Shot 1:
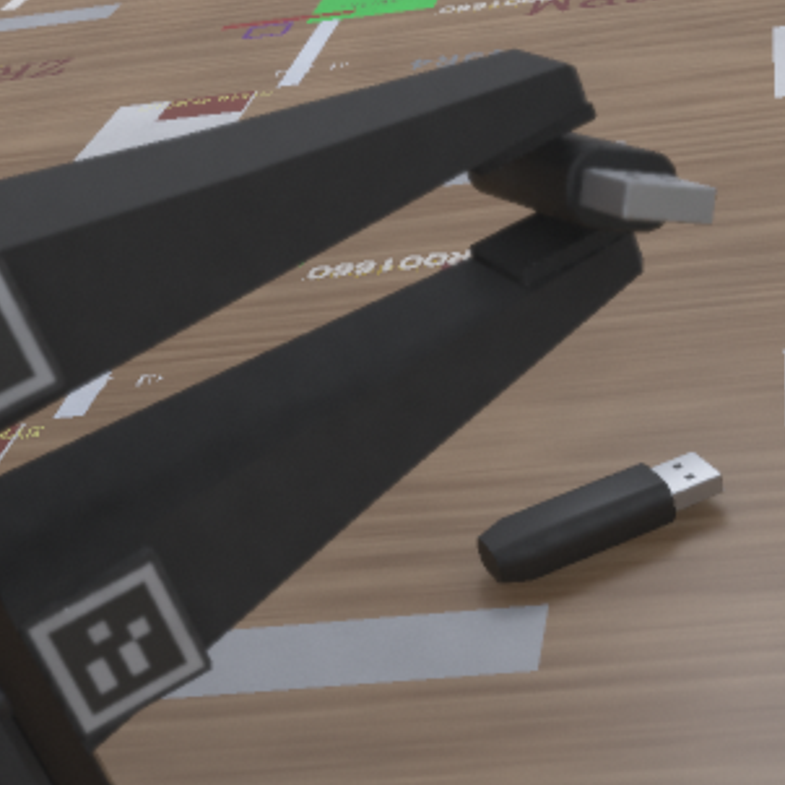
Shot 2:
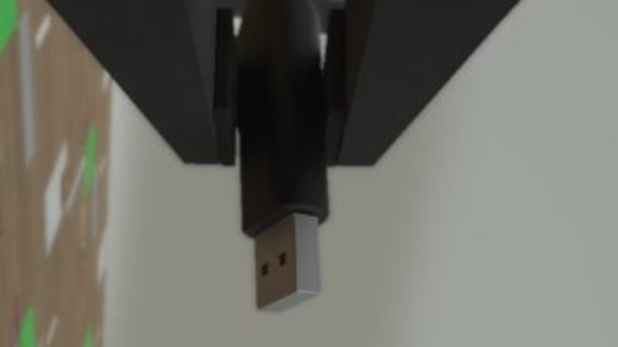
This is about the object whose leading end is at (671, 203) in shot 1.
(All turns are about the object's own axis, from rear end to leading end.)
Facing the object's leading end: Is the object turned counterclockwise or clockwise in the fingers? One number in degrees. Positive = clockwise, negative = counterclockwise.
30.4
